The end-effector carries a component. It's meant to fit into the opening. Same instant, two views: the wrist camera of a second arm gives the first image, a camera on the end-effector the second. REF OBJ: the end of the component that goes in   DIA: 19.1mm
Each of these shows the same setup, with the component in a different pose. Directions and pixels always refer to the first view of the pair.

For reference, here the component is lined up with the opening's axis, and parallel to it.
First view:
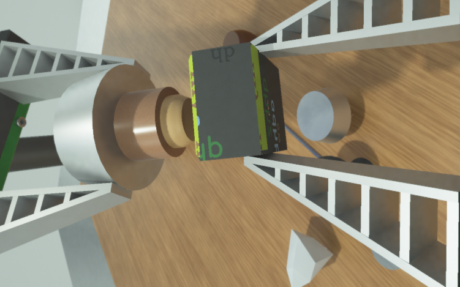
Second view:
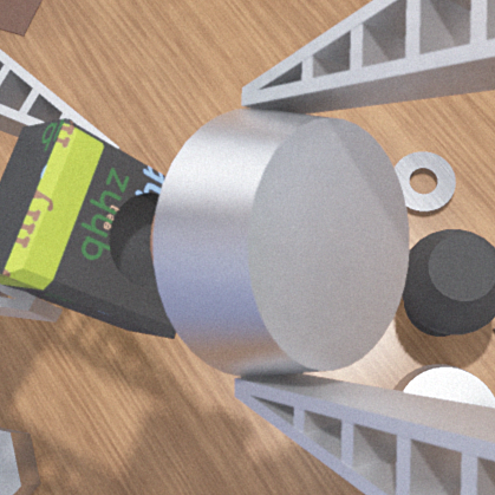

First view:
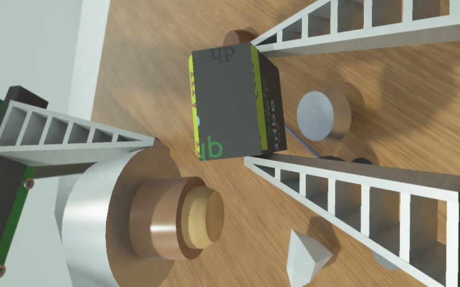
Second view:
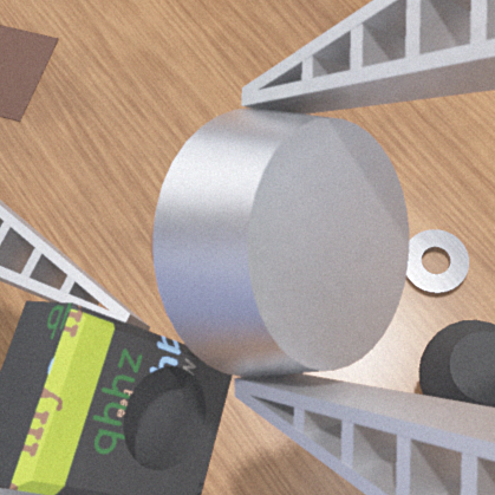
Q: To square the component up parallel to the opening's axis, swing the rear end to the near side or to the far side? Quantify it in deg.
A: Near side, 1.0°

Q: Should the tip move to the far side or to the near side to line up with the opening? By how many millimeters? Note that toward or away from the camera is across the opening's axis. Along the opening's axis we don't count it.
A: Far side, 8 mm
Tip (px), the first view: [215, 216]
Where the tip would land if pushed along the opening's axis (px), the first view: [219, 216]

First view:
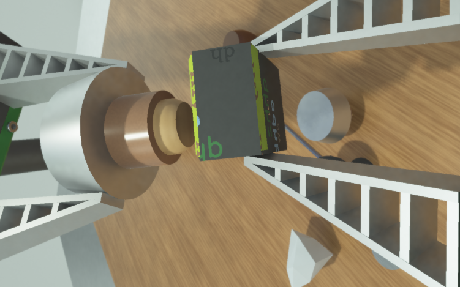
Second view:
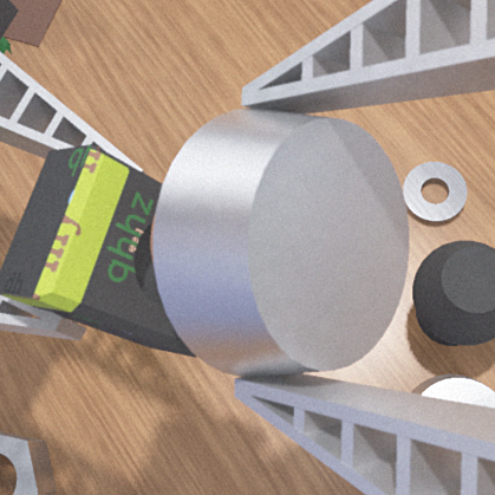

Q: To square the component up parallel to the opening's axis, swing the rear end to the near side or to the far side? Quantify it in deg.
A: Near side, 0.5°

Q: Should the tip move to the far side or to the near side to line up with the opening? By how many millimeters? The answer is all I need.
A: Far side, 7 mm
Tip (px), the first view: [186, 124]
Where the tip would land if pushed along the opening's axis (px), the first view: [214, 121]
